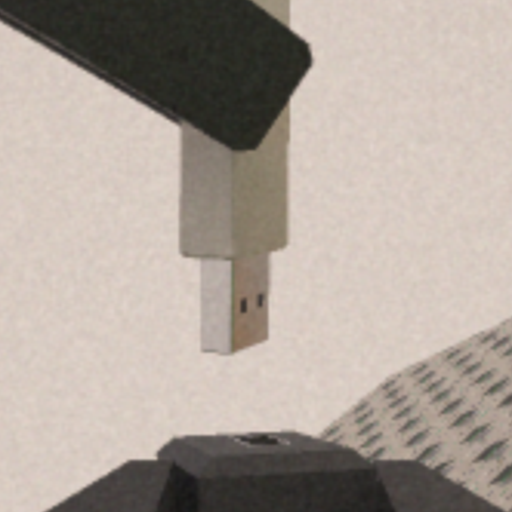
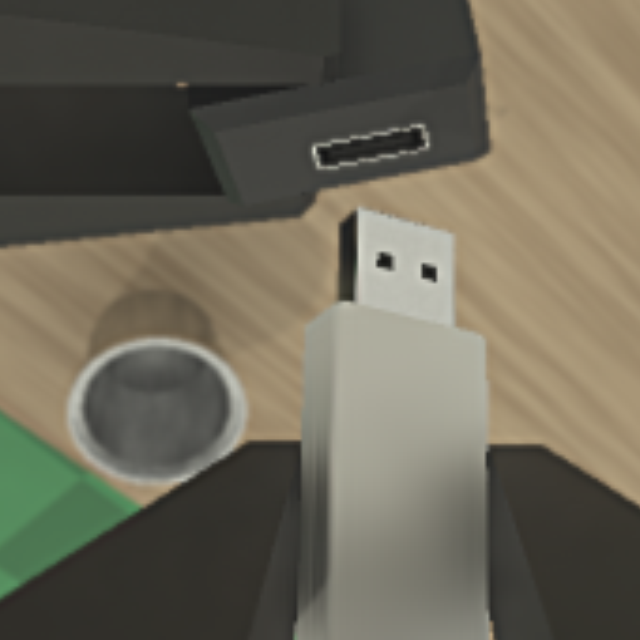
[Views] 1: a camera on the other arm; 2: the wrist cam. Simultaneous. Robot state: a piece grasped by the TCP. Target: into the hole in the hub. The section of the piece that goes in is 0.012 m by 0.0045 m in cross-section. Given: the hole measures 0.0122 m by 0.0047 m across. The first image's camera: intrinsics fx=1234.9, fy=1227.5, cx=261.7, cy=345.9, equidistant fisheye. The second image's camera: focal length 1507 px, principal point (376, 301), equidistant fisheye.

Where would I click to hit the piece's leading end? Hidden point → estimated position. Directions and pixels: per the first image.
(235, 346)

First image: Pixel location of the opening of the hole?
(259, 440)

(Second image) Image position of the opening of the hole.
(370, 147)

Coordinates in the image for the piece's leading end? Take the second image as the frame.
(397, 227)

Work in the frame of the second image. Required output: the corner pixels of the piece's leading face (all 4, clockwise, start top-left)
(338, 222), (358, 205), (455, 232), (433, 248)

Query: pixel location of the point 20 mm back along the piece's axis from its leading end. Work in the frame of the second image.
(395, 400)

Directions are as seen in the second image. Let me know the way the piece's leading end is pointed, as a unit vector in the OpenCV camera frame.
[0.01, -0.91, 0.42]

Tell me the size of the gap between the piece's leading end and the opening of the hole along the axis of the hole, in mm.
12.2

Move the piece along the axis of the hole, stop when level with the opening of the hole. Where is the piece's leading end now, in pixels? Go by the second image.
(380, 133)

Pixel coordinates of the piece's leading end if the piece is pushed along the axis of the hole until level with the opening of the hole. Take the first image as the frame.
(237, 440)

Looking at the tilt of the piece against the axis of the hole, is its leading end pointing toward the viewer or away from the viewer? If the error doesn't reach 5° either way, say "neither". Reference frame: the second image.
neither

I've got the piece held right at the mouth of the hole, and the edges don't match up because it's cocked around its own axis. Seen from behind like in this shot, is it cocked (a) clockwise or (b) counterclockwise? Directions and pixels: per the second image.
a

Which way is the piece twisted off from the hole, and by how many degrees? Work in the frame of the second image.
Clockwise, 36°

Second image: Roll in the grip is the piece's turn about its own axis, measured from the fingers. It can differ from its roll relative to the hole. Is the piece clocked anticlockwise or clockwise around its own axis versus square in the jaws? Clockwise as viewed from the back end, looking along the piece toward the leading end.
clockwise

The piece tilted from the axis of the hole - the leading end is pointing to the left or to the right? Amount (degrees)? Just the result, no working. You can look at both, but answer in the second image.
9° right

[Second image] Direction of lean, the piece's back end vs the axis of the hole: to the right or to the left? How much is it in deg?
9° left

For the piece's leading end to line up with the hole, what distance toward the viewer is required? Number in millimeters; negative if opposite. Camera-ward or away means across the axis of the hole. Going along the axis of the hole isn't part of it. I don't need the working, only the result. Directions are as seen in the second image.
-2.6
